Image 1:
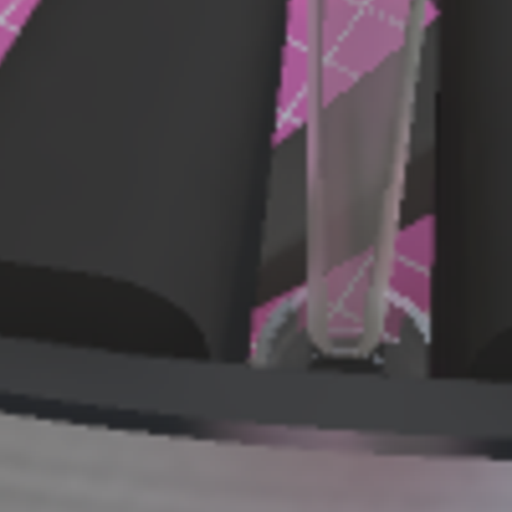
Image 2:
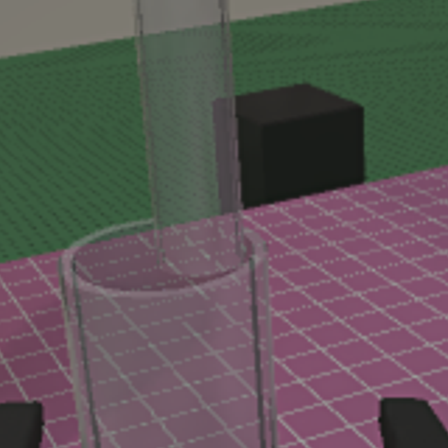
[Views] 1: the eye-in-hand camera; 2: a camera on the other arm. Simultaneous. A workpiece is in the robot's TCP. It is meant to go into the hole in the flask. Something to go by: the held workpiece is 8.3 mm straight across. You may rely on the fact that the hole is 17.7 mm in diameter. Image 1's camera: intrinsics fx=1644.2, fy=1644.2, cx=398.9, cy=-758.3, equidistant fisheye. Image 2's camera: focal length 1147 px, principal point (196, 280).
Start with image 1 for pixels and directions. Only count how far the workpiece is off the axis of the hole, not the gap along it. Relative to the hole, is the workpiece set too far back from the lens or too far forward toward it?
Too far back from the lens, 4 mm.
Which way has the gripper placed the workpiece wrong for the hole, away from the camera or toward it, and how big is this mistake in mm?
Away from the camera, 4 mm.
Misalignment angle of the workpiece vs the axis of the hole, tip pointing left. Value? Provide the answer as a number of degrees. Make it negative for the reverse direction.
0
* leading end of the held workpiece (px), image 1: (345, 325)
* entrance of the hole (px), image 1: (348, 362)
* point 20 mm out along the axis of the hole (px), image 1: (353, 310)
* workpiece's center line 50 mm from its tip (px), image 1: (356, 161)
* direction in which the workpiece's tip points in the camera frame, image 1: [-0.04, 0.81, 0.58]
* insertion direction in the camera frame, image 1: [-0.05, 0.82, 0.58]
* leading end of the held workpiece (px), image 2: (201, 258)
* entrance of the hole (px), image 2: (162, 253)
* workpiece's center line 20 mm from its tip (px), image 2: (183, 48)
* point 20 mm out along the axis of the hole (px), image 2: (142, 48)
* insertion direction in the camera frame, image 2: [0.08, 0.92, 0.40]
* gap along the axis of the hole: 0 mm
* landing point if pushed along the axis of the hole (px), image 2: (201, 260)
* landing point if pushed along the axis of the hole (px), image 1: (345, 325)
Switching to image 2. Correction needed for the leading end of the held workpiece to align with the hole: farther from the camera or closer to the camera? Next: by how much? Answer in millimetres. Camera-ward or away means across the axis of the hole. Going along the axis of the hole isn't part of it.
farther, 3 mm
